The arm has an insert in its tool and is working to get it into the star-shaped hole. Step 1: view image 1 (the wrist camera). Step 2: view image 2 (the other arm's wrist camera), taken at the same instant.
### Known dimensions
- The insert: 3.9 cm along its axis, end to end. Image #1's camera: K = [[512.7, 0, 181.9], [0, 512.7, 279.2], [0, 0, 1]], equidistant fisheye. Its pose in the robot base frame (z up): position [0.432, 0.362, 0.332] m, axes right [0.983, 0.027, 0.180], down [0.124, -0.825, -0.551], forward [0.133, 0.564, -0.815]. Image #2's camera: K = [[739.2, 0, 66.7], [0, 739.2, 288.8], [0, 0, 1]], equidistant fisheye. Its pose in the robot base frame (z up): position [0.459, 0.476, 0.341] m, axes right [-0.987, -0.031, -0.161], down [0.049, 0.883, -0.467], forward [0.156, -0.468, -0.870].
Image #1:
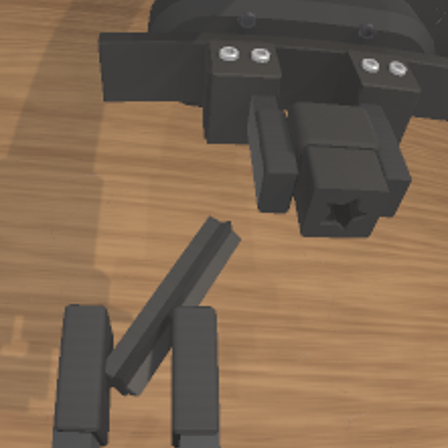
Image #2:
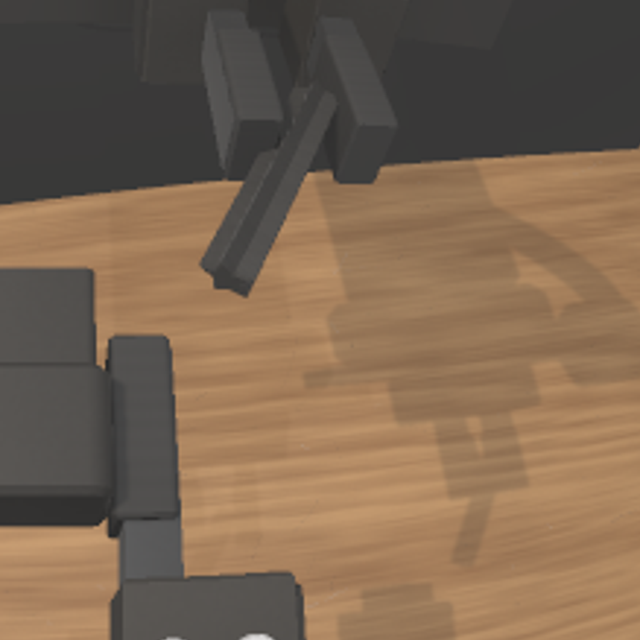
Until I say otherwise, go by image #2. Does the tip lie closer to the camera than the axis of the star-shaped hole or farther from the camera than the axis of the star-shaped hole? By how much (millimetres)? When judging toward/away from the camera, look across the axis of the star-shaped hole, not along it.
farther, 3.7 mm
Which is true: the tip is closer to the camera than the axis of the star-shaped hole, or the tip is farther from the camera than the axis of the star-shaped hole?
farther
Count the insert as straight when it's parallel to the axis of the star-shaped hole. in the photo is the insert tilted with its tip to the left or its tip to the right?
left
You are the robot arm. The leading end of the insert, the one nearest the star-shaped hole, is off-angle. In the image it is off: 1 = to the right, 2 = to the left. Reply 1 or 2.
2
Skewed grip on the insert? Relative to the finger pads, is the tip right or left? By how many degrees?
left, 30°
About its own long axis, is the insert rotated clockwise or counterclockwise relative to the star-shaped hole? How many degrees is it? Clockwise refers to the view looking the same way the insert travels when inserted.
0°
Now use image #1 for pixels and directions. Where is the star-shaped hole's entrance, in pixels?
(344, 215)
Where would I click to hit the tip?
(224, 229)
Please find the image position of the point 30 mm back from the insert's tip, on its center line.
(145, 344)
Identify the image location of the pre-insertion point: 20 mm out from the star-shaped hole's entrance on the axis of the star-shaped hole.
(362, 295)
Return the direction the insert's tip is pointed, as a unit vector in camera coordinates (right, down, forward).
[0.50, -0.72, 0.49]
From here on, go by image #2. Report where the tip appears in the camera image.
(226, 280)
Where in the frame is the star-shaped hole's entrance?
(26, 300)
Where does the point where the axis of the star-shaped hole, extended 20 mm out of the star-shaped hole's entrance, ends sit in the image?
(31, 174)
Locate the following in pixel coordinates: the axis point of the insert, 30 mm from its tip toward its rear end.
(300, 132)
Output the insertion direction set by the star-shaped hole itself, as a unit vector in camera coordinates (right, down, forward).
[0.00, 0.87, -0.49]
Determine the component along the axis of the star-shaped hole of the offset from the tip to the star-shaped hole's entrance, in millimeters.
3.7 mm
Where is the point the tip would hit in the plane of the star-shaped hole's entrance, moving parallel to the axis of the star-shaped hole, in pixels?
(229, 304)
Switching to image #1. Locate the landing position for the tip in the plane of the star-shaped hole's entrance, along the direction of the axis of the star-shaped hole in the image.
(223, 215)
